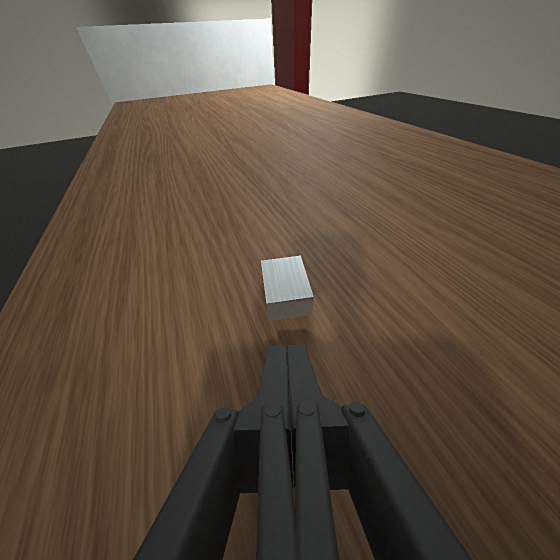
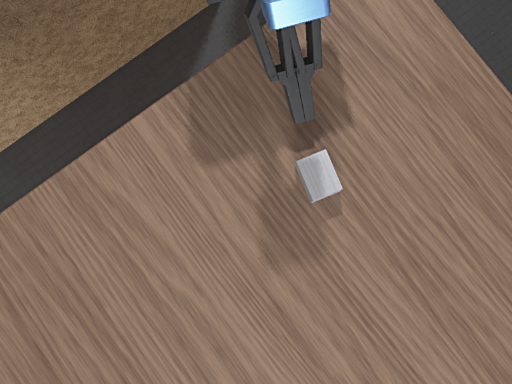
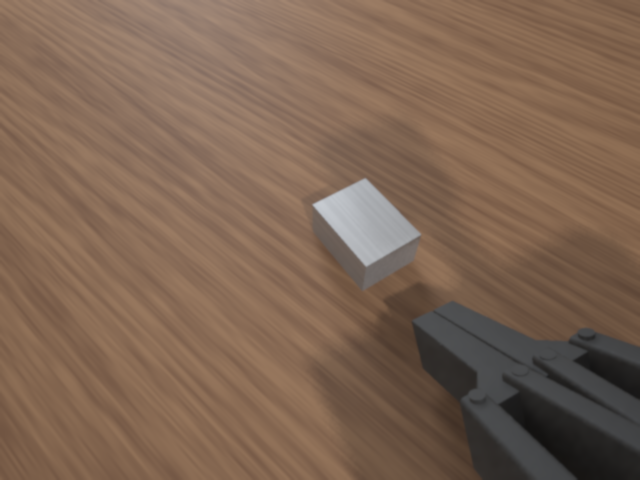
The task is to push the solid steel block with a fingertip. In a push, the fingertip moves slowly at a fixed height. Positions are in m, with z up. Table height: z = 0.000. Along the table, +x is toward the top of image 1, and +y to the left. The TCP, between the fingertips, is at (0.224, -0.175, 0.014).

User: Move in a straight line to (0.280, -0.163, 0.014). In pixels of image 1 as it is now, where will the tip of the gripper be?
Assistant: (268, 285)

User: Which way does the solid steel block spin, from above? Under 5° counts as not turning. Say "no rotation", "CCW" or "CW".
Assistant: CW

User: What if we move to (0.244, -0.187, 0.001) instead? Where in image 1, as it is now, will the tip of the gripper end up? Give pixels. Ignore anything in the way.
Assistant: (307, 340)
